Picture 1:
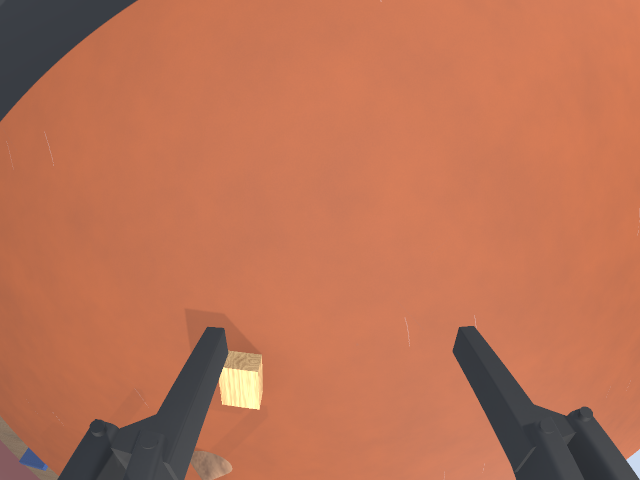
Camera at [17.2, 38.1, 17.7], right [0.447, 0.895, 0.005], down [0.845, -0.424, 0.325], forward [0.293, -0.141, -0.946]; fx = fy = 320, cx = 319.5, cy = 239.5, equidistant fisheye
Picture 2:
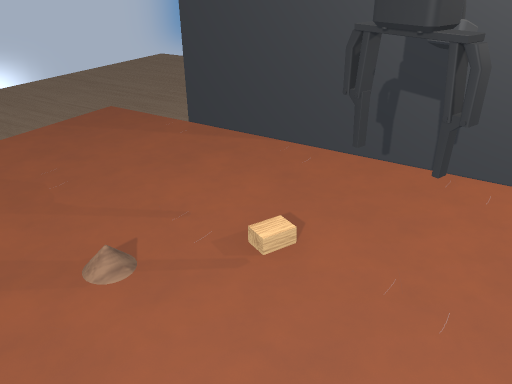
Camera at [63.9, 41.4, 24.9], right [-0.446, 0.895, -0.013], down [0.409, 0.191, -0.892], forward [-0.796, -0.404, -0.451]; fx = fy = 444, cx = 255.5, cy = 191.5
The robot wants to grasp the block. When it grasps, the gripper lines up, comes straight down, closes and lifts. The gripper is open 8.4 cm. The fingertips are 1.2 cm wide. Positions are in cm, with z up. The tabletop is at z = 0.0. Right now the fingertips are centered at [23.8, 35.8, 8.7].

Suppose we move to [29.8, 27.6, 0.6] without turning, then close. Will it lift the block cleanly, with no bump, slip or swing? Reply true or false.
true

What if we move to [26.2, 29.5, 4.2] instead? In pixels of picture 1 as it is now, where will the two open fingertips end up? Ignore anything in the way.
[183, 358] and [328, 366]

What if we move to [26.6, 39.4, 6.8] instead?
[347, 333] and [519, 322]

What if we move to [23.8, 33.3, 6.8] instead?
[192, 332] and [385, 337]

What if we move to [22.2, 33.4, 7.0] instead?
[171, 306] and [375, 313]
